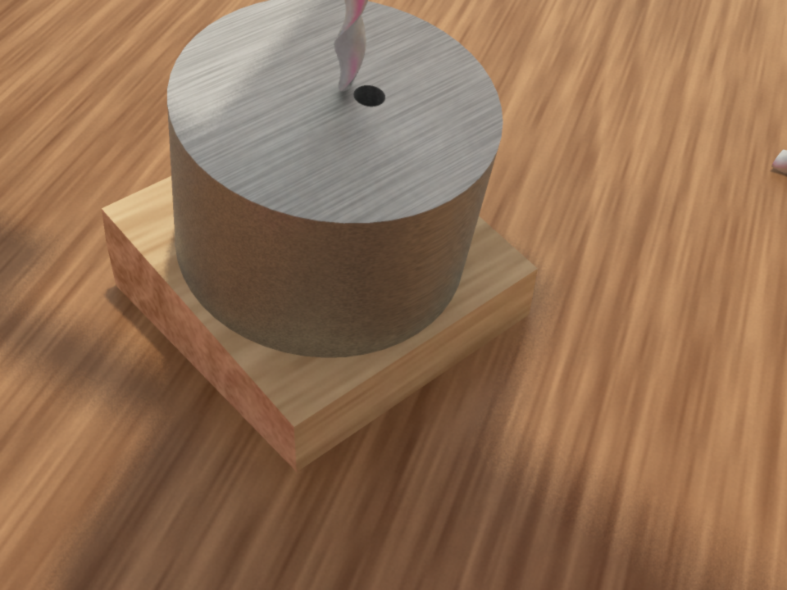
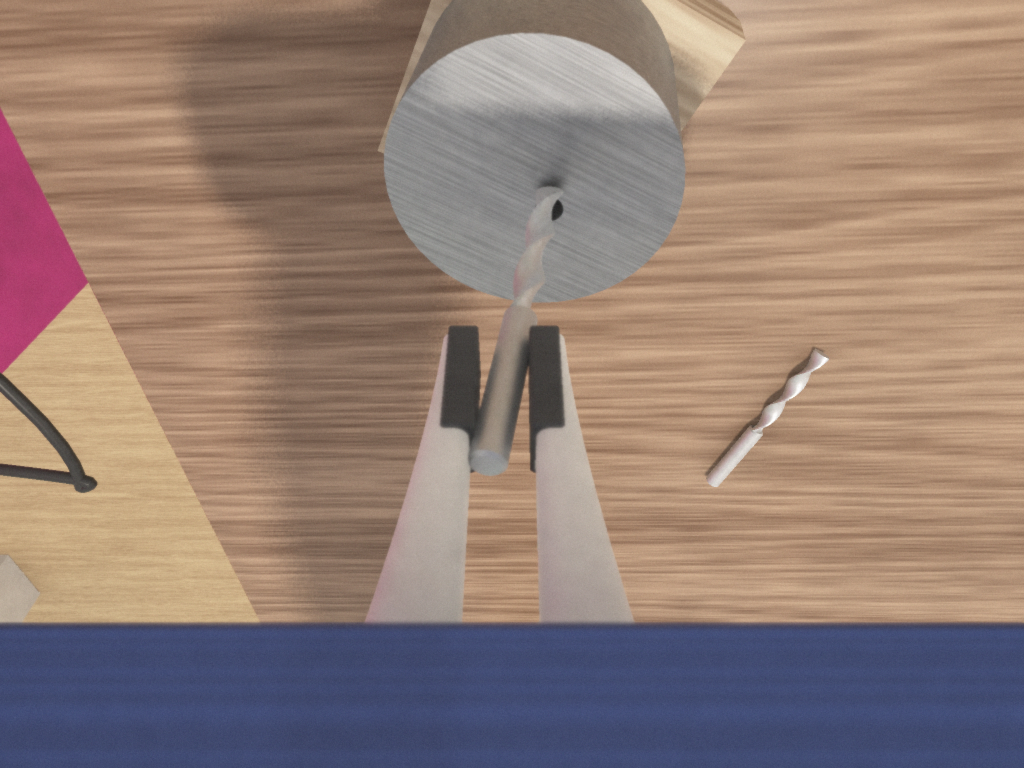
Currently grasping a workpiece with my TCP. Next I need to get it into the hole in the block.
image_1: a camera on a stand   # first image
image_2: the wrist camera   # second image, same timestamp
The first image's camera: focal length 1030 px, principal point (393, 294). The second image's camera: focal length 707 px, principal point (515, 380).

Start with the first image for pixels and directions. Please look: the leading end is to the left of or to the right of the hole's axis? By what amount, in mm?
Left, 5.2 mm

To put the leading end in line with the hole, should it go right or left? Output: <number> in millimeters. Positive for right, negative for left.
5.2

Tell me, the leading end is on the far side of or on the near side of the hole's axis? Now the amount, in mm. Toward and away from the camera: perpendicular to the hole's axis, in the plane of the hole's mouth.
Far side, 1.9 mm

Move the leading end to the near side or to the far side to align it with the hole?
Near side

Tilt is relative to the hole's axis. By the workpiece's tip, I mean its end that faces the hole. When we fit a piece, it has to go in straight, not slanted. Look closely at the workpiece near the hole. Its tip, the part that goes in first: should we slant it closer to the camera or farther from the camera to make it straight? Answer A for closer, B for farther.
A

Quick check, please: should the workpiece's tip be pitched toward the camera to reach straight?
Yes

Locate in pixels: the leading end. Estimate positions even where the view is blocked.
(346, 81)

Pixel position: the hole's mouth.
(369, 95)

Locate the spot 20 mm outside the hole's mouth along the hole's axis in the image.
(380, 17)

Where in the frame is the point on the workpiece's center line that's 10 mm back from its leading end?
(349, 44)

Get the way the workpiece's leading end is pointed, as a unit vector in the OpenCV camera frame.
[-0.11, 0.58, 0.81]

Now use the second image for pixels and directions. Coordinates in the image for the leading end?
(549, 192)

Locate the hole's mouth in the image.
(549, 208)

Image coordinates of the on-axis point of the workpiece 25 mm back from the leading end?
(534, 257)

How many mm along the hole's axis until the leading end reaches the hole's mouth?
1.4 mm

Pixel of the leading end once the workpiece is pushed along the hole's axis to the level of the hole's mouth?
(549, 188)

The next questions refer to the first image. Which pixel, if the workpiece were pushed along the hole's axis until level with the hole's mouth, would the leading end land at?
(345, 86)
